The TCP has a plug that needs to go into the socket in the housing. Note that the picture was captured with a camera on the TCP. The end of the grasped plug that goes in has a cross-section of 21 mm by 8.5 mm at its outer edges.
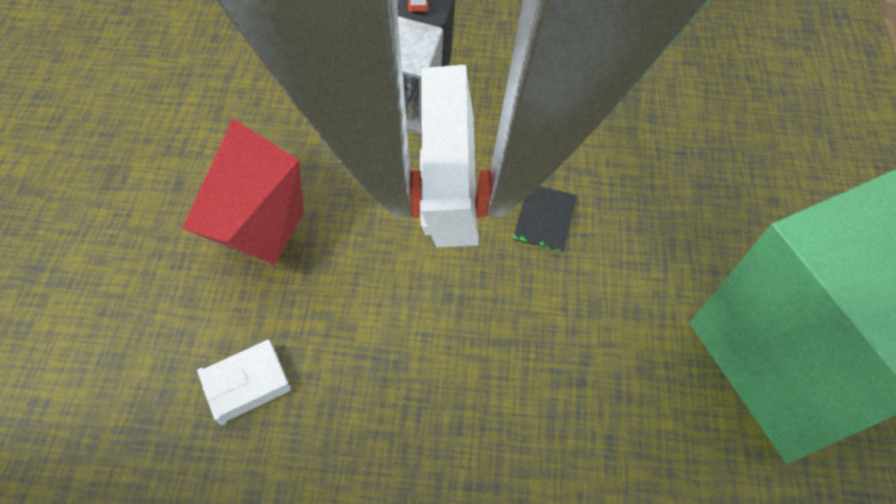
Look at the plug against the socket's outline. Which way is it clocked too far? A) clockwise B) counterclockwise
B
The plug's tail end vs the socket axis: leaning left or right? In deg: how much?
Right, 18°
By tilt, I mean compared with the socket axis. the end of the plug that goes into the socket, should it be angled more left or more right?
right
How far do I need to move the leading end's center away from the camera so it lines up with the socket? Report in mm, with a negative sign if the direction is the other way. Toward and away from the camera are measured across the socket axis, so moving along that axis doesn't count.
14.2
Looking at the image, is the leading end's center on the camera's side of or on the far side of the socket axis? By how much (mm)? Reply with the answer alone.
Camera's side, 14.2 mm
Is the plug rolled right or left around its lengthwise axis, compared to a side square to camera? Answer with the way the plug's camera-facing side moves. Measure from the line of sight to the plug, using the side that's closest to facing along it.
Left
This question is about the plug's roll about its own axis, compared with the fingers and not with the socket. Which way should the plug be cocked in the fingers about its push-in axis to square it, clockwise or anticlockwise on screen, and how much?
clockwise, 7°
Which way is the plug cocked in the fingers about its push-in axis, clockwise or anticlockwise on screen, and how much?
anticlockwise, 7°
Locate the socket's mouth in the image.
[400, 101]
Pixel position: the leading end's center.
[449, 93]
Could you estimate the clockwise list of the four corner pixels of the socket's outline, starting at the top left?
[380, 68], [419, 78], [419, 131], [384, 121]
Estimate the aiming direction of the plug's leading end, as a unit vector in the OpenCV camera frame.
[-0.02, -0.96, 0.29]
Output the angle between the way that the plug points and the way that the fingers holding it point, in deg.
90°
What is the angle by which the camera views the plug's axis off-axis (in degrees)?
60°
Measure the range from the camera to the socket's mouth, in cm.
15.4 cm
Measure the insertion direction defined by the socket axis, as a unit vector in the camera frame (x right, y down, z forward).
[0.28, -0.90, 0.35]
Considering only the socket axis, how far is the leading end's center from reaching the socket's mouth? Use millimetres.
2.8 mm
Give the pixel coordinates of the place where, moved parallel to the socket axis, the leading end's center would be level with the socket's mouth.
[453, 83]
